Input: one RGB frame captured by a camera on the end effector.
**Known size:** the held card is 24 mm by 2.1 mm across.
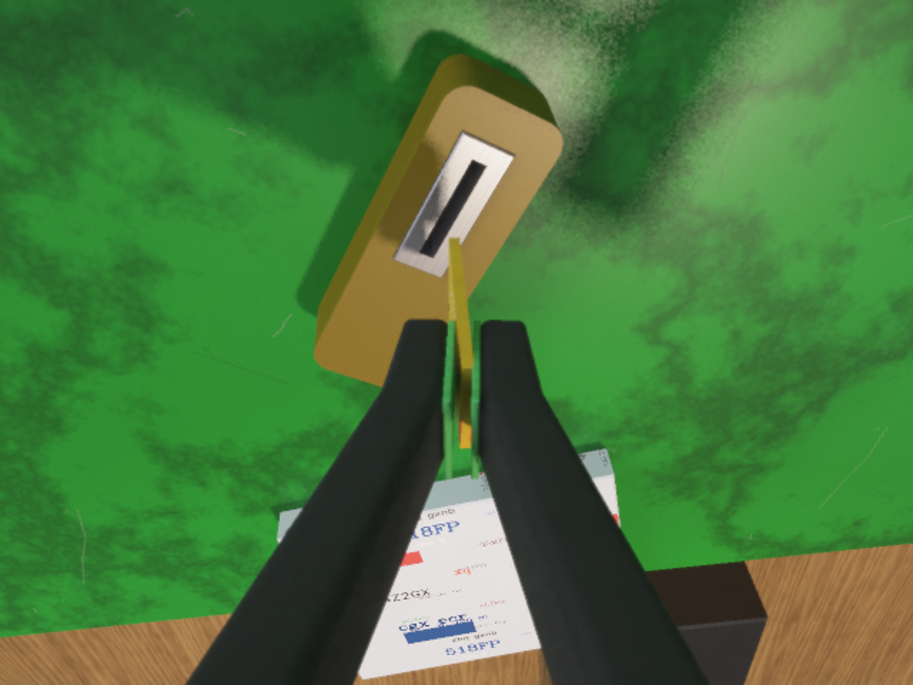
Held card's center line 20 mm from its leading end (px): x=461, y=358
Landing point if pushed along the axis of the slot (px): x=447, y=227
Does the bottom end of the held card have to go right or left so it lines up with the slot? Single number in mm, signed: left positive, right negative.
-1.5
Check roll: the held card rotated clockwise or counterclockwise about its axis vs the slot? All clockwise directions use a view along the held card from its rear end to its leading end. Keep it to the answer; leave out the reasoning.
Counterclockwise
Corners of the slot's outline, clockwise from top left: x=472, y=158, x=487, y=165, x=433, y=258, x=418, y=252
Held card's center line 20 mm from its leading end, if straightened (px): x=461, y=345
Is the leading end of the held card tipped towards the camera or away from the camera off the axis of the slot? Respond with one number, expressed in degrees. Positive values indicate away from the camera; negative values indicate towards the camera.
-9
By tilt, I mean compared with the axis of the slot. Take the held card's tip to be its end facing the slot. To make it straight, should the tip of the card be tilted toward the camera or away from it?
The tip should be tilted 9° away from the camera.
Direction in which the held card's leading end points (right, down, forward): [-0.07, -0.75, 0.65]
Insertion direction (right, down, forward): [-0.07, -0.64, 0.77]
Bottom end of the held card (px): x=453, y=281
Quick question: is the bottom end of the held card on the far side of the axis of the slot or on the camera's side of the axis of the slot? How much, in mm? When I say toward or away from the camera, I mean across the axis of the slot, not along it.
Far side, 4.1 mm
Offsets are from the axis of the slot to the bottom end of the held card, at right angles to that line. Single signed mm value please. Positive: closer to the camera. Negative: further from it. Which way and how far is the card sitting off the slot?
-4.1
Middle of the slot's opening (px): x=451, y=210
